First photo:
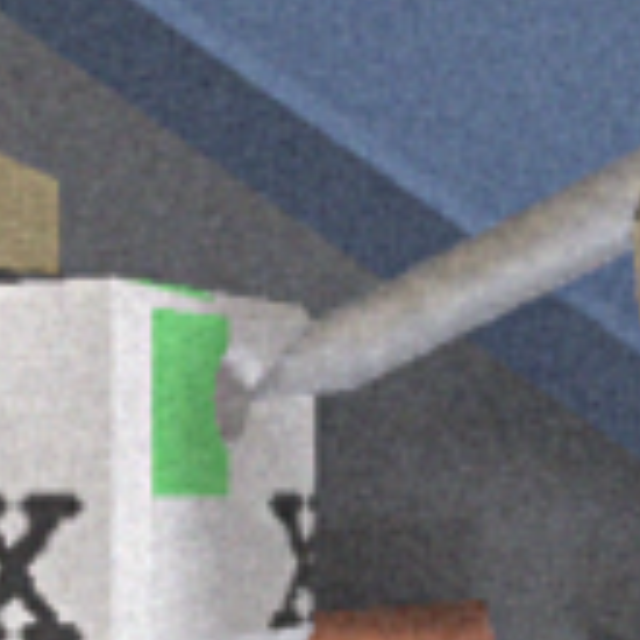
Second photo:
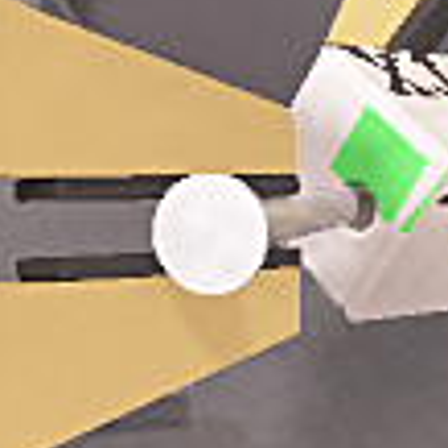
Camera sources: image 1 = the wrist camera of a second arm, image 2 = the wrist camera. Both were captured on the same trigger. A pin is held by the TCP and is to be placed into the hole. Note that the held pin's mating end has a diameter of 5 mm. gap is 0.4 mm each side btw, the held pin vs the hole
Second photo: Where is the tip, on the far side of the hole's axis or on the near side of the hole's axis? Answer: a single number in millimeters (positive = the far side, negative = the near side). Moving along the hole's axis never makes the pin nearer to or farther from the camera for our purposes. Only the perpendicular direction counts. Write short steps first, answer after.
The second photo: tip at [353, 202], hole at [354, 209]
The first photo: tip at [250, 396], hole at [241, 400]
Let g be the gap along the axis, d the offset away from the second photo's camera, and s the offset downward in the second photo
s ≈ -0.9 mm
In the second photo it looks 0.1 mm out along the axis: 0.61 g + 0.79 d = 0.1
In the first photo it looks 0.7 mm out along the axis: 0.88 g + 0.29 d + 0.39 s = 0.7
Solving: g = 1.5 mm, d = -1.1 mm
So: -1.1
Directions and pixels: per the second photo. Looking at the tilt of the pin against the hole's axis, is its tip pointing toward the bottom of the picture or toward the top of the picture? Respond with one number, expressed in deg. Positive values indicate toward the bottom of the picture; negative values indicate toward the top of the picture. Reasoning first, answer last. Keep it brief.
Tip at [353, 202]
50 mm back along its center line: [225, 230]
If it were straight, that would be at [55, 207]
The difference has a component of 26.0 px toward the bottom of the picture
At about 10.23 px/mm, that's 26.0 / 10.23 = 2.5 mm
Its rear end leans asin(2.5 / 50) = 3° that way, so its tip points toward the top of the picture
So: -3
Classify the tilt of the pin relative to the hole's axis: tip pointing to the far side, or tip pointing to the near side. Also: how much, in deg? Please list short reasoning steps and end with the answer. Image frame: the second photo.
If it were straight, the pin would be seen about 37° from end-on
It's seen about 14° from end-on
Its rear end leans 37 - 14 = 23° to the near side, so its tip points to the far side
So: 23 degrees to the far side
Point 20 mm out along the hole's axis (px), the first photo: [518, 393]
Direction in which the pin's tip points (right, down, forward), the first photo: [-0.65, 0.34, 0.69]
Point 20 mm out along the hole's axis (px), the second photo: [252, 211]
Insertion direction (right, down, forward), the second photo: [0.64, -0.03, 0.77]
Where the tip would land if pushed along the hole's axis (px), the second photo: [360, 201]
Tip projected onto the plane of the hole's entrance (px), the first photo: [231, 397]
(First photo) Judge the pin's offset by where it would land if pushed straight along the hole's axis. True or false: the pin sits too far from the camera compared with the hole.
False
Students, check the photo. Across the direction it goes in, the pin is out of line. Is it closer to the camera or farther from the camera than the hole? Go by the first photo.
Closer
